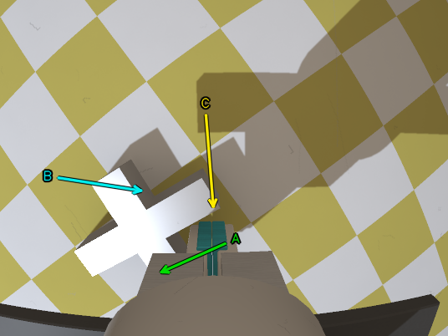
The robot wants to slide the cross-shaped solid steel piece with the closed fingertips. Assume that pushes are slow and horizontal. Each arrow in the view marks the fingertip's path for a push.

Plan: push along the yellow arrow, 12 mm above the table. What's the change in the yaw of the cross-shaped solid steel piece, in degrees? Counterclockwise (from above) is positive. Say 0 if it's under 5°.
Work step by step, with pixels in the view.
The push goes from [205, 115] to [213, 206].
In the view, it goes mostly down.
The center of mass is at [146, 223].
The push's line passes right of the center of mass.
Pushing down, right of the center of mass, turns it clockwise.
Answer: -31
